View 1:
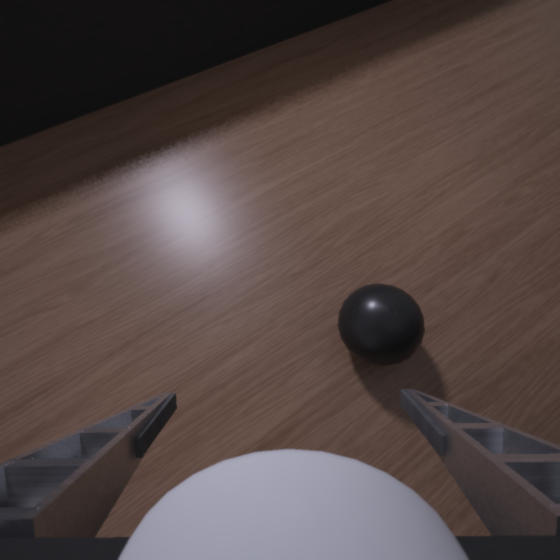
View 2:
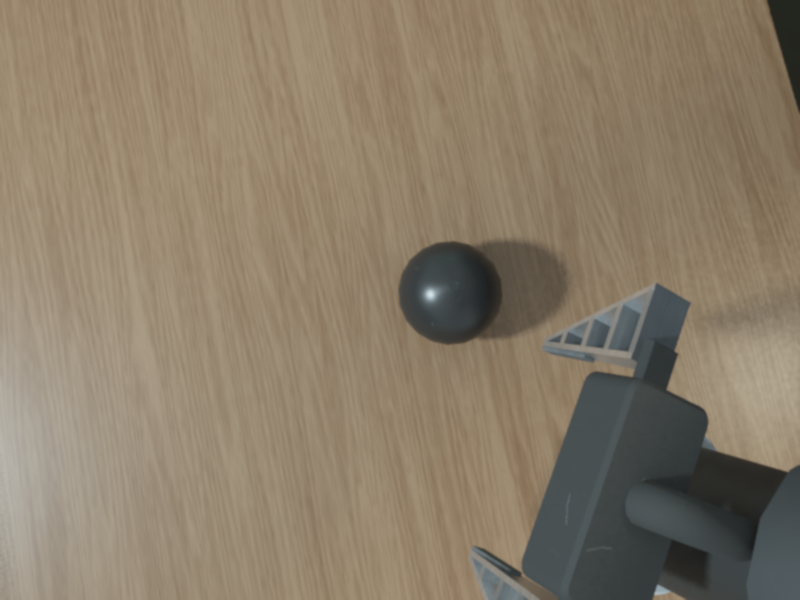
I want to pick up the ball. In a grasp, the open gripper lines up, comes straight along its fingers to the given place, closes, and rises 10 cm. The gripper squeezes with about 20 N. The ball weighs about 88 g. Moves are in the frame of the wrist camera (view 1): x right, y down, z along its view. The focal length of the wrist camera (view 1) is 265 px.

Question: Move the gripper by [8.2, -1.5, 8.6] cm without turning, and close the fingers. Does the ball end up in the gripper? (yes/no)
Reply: yes

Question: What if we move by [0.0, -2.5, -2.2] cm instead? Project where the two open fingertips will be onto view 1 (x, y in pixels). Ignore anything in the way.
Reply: [154, 361] and [426, 356]

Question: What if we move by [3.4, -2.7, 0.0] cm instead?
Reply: [248, 342] and [473, 338]

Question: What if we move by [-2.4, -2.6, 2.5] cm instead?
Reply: [150, 335] and [336, 331]

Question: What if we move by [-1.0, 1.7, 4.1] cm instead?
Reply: [186, 398] and [354, 395]

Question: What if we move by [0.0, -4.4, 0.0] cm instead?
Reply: [176, 308] and [400, 303]

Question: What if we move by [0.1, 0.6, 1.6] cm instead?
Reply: [189, 397] and [387, 394]

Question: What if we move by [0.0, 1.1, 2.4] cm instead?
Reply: [193, 401] and [380, 398]
